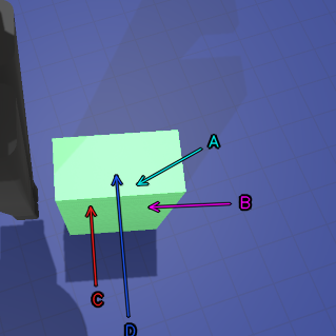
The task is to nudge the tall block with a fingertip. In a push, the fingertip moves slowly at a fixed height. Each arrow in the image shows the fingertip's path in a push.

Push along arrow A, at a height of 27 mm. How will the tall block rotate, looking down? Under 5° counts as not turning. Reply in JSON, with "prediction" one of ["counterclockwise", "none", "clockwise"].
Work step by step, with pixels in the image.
The push goes from (201, 148) to (138, 184).
In the image, it goes mostly left.
The center of mass is at (114, 192). Projected to the push's height, it's at (113, 198).
The push's line passes through the center of mass.
Pushing left, through the center of mass, slides it with almost no turn.
Answer: {"prediction": "none"}
